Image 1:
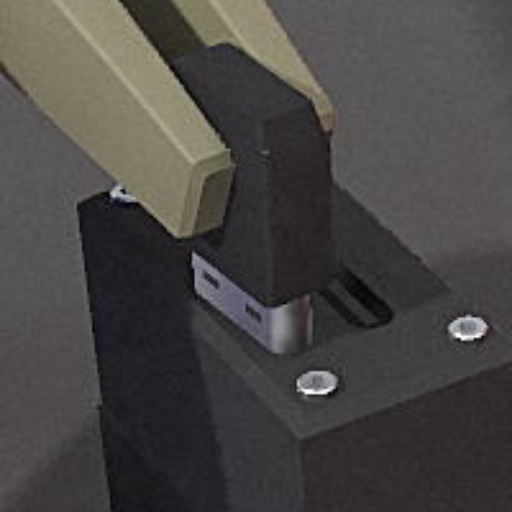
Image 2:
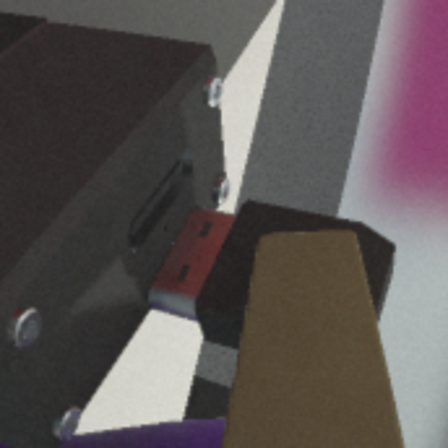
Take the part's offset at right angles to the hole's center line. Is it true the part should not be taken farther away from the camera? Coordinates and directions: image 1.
No
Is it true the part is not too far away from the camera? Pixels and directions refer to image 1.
Yes
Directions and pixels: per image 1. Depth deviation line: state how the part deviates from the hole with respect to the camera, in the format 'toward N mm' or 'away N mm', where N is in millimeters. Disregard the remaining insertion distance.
toward 5.7 mm
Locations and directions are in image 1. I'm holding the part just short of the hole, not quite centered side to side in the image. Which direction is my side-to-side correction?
Rightward.
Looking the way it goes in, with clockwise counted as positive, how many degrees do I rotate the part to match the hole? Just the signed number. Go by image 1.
+7
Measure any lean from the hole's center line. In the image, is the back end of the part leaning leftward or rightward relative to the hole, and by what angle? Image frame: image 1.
Rightward, 2°
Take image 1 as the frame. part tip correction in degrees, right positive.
2
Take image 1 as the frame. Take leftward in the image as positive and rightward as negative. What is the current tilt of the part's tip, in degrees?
2°
